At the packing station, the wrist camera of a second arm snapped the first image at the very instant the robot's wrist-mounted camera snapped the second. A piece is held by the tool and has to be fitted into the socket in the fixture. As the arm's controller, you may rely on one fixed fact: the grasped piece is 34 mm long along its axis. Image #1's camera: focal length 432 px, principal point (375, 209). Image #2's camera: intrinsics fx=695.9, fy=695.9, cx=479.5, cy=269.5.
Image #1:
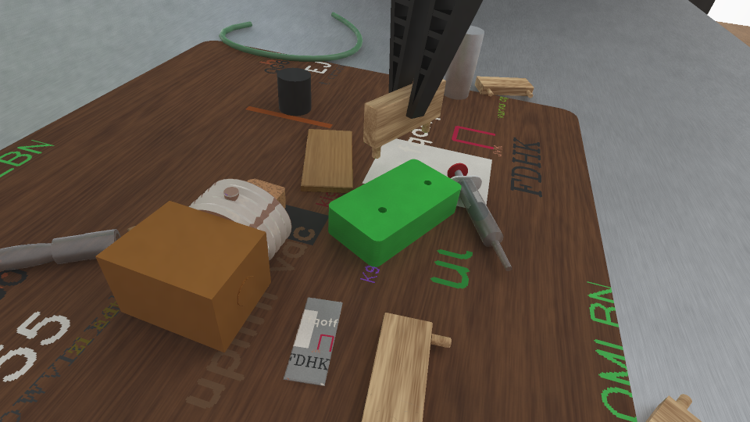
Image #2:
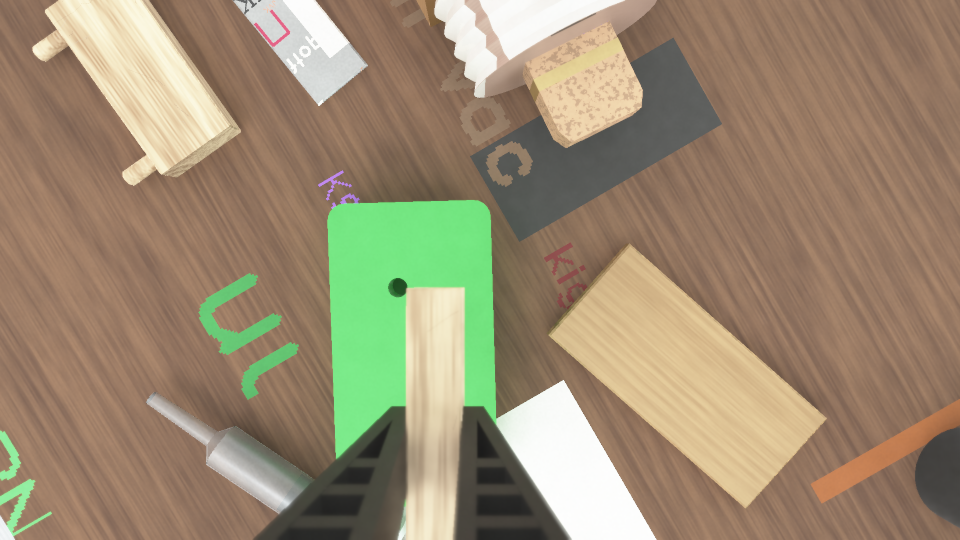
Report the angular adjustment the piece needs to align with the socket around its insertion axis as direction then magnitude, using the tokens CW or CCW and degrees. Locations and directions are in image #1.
CCW 2
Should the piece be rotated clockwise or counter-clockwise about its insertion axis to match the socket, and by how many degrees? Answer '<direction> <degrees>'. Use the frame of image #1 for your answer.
counter-clockwise 2
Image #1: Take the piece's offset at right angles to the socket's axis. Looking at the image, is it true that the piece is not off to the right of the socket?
Yes
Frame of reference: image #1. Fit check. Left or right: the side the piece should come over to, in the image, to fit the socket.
Right
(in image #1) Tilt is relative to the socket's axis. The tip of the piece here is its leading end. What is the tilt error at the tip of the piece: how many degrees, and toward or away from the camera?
2° away from the camera
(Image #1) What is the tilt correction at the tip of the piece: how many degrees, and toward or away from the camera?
2° toward the camera
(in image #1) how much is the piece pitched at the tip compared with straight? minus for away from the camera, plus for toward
-2°
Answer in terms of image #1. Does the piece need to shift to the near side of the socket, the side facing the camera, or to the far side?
near
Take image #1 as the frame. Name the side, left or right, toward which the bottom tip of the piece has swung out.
right
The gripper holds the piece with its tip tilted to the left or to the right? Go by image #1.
The tip is tilted to the right.
